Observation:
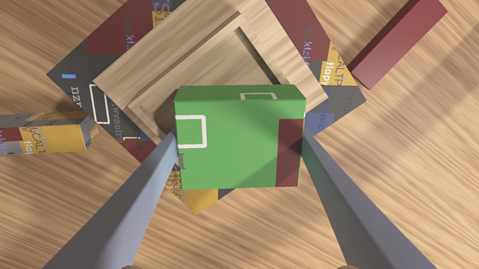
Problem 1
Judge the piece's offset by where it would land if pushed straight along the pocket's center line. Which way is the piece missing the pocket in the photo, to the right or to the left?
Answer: It's missing it to the right.

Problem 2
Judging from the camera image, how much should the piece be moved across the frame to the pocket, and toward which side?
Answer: 8.2 mm toward the left

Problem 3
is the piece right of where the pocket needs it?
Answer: yes

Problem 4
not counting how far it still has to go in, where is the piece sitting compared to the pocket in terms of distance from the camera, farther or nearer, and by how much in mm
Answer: farther, 10.6 mm

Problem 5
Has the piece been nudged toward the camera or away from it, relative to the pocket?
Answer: Away from it

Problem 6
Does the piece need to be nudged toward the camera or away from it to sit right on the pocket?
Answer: Toward it

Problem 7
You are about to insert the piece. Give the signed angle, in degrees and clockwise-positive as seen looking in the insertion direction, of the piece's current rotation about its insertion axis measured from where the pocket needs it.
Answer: +37°
